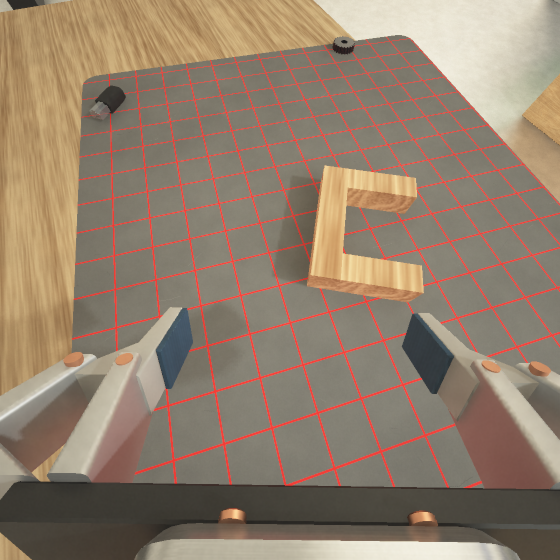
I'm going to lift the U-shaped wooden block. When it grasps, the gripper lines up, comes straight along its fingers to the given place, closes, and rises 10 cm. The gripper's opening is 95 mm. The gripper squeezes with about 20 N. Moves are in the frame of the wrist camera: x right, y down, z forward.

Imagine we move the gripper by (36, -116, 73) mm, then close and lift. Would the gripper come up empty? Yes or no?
Yes
